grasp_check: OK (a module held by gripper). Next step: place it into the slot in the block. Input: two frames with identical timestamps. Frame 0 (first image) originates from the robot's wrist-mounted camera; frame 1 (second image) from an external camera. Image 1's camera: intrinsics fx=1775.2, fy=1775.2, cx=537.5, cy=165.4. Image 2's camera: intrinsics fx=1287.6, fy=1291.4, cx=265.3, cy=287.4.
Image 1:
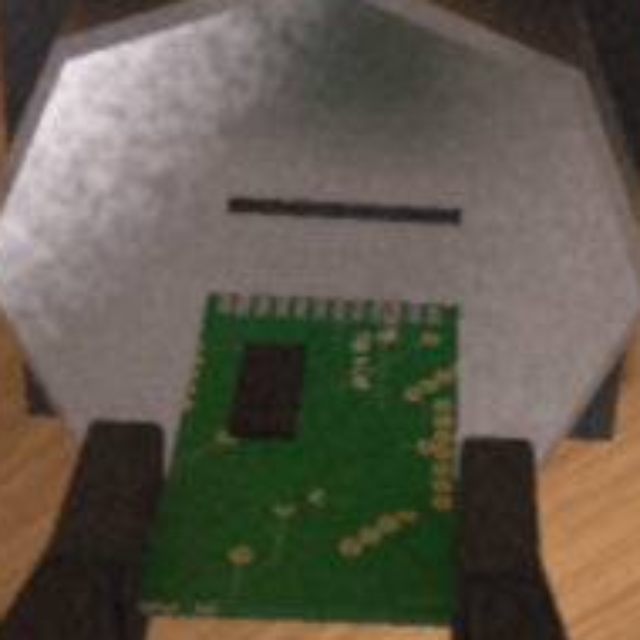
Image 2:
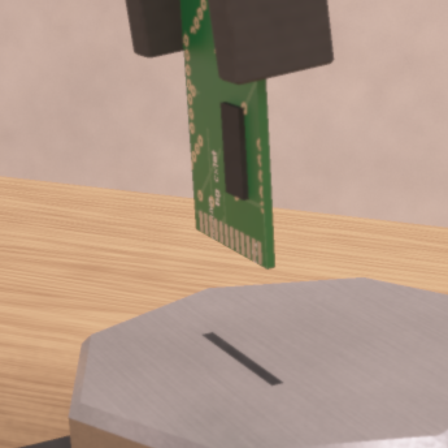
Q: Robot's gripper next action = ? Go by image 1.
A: It's lined up and straight, so guide it straight in.
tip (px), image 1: [334, 303]
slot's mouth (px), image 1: [344, 211]
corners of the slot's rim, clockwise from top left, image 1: [226, 196], [462, 209], [461, 225], [226, 212]
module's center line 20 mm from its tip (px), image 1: [320, 421]
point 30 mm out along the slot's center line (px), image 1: [326, 366]
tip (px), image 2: [233, 248]
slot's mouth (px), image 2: [240, 357]
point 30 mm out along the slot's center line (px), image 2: [230, 180]
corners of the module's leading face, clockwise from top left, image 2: [195, 230], [204, 228], [275, 268], [266, 270]
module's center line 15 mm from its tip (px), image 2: [228, 156]
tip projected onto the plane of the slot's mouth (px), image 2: [240, 357]
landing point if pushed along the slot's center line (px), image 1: [345, 210]
